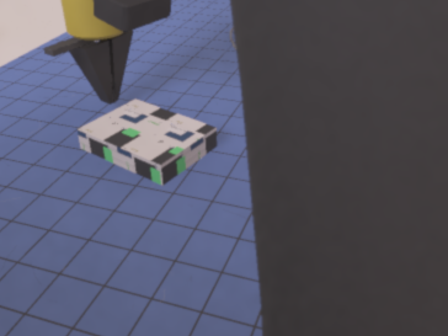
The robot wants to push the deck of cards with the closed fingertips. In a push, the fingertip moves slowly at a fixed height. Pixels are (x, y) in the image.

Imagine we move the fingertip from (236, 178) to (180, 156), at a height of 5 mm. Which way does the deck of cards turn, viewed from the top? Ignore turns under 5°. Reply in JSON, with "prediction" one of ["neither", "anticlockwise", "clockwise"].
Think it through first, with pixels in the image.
In the image, it goes mostly left.
The center of mass is at (147, 138). Projected to the push's height, it's at (148, 142).
The push's line passes through the center of mass.
Pushing left, through the center of mass, slides it with almost no turn.
Answer: {"prediction": "neither"}
